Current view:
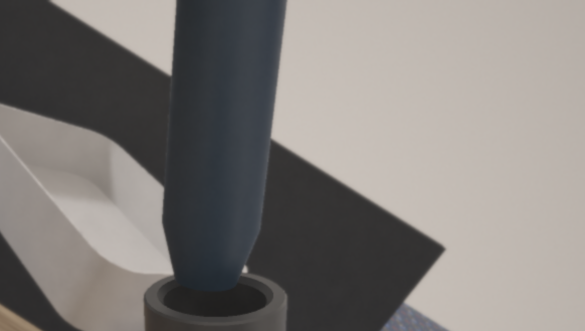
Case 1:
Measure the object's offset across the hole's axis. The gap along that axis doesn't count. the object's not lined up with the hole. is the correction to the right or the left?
to the right

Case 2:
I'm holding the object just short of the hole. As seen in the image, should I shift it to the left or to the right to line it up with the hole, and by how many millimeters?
To the right, 1.9 mm

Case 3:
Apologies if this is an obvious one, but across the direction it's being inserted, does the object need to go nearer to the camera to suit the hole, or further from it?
nearer

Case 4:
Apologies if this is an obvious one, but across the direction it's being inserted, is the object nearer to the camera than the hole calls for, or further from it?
further

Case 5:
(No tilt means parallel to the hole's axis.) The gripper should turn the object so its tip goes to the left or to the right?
So the tip goes to the right.

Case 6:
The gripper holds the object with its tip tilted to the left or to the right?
The tip is tilted to the left.
